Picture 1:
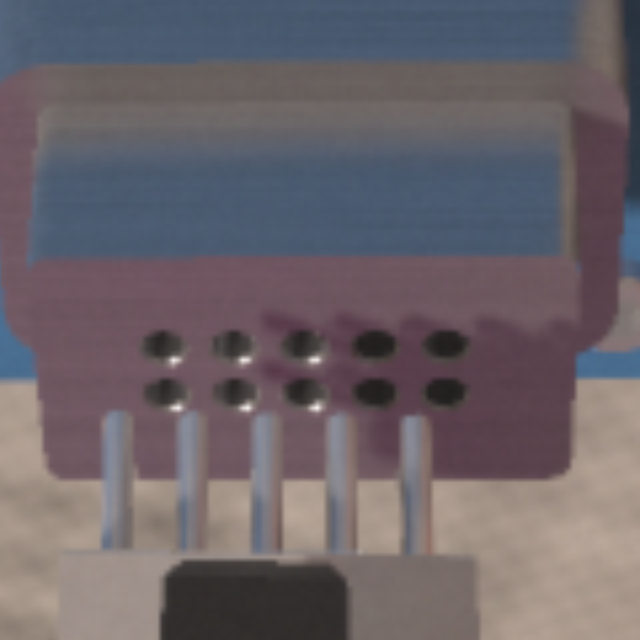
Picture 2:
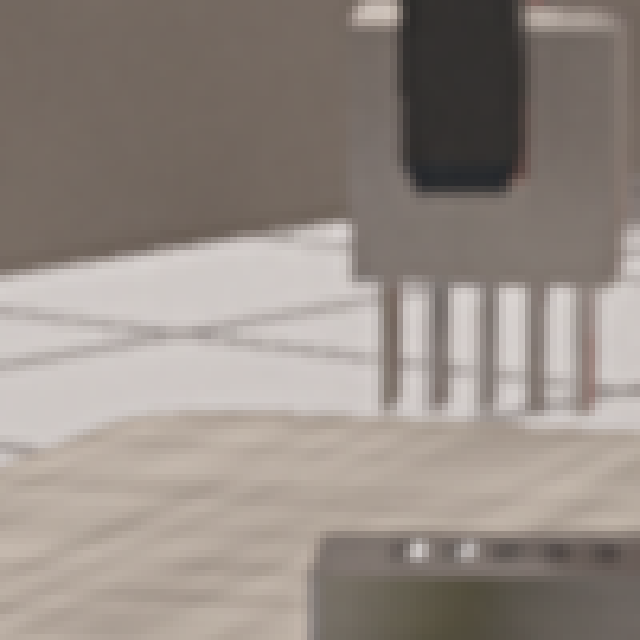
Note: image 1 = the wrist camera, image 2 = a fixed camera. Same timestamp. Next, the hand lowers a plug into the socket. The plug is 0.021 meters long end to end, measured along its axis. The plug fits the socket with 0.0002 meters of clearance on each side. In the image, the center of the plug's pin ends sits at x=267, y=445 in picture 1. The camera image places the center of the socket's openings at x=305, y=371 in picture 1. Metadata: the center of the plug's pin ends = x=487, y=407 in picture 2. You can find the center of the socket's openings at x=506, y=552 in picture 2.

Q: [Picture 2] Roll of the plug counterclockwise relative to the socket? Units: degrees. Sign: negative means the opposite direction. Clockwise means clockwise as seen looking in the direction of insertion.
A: -3
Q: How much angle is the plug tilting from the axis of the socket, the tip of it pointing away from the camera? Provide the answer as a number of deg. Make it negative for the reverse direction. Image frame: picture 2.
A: 2
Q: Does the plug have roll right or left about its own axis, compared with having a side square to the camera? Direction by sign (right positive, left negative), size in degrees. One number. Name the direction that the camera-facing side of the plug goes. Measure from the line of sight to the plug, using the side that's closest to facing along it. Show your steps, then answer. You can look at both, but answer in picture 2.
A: Across its tip, its midline runs from x=379, y=404 to x=594, y=409
Square to the camera, that would run from x=379, y=406 to x=594, y=407
So it's rolled about 6° left
Answer: -6
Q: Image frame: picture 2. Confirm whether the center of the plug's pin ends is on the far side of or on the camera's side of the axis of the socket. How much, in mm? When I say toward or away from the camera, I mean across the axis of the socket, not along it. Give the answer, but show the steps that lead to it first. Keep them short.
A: Picture 2: tip at x=487, y=407, socket at x=506, y=552
Picture 1: tip at x=267, y=445, socket at x=305, y=371
Let g be the gap along the axis, d the offset away from picture 2's camera, and s the offset to the right in picture 2
s ≈ -0.9 mm
In picture 2 it looks 7.5 mm out along the axis: 0.98 g + 0.19 d = 7.5
In picture 1 it looks 2.6 mm out along the axis: 0.74 g - 0.67 d - 0.06 s = 2.6
Solving: g = 6.9 mm, d = 3.8 mm
Answer: Far side, 3.8 mm
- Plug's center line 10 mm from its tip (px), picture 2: x=488, y=216
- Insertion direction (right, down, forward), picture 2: [0.00, 0.99, 0.16]
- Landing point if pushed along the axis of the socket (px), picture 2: x=488, y=538
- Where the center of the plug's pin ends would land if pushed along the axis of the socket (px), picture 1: x=270, y=300
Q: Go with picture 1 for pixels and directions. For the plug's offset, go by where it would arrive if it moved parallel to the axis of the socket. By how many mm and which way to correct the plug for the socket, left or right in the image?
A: 1.3 mm right
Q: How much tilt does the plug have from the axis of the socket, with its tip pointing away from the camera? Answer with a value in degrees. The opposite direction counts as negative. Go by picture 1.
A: -2
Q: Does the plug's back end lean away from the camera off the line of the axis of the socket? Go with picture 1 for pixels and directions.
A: Yes
